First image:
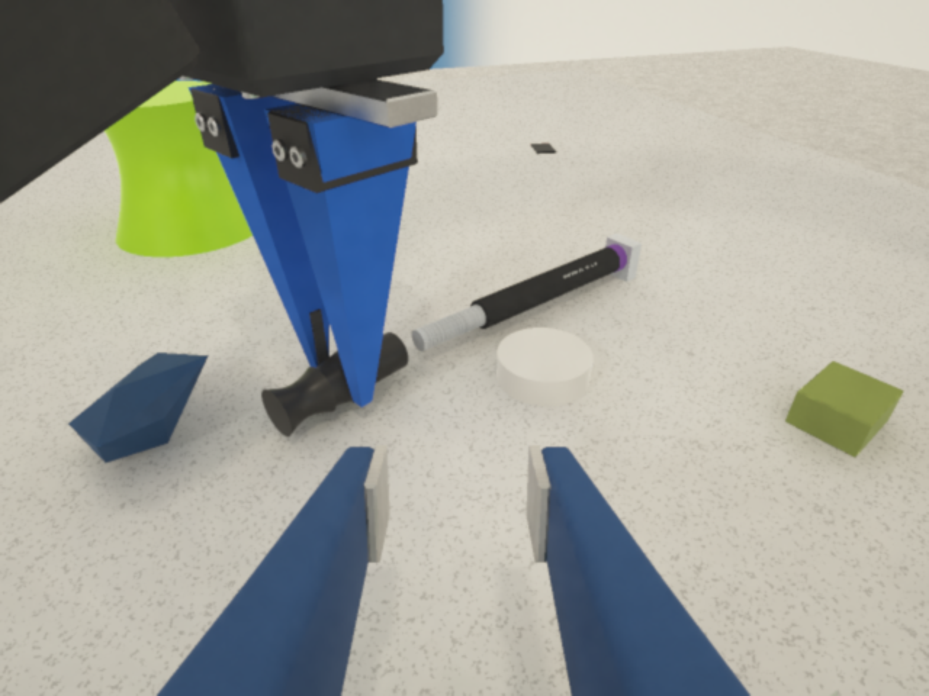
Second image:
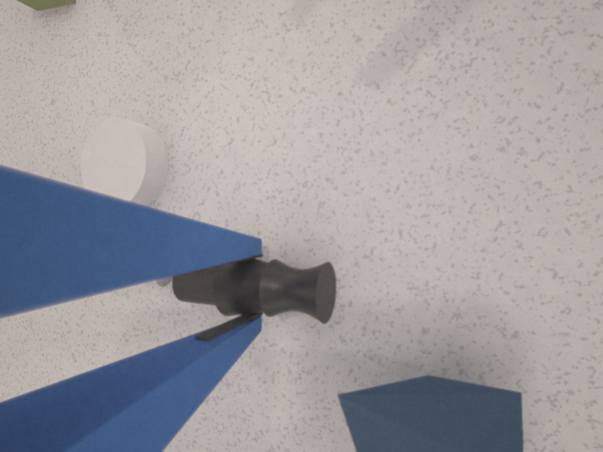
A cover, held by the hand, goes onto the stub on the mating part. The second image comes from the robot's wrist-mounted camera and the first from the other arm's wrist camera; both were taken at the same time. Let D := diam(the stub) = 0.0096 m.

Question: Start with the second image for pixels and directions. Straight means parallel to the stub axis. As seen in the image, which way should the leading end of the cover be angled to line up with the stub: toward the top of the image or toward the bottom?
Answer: top
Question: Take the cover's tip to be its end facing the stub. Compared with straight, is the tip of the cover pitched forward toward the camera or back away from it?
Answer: The tip is pitched back away from the camera.
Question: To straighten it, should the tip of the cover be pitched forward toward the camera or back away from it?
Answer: The tip should be pitched forward toward the camera.
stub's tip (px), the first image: (418, 340)
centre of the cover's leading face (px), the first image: (396, 349)
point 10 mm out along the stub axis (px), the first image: (397, 349)
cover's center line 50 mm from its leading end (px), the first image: (287, 407)
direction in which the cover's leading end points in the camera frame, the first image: [0.70, -0.41, 0.59]
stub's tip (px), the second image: (165, 274)
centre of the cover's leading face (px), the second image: (187, 280)
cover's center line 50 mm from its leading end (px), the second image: (313, 291)
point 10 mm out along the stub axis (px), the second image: (186, 279)
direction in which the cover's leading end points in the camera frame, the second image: [-0.92, 0.00, 0.40]
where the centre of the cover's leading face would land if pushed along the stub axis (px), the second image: (165, 274)
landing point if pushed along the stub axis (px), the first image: (417, 340)
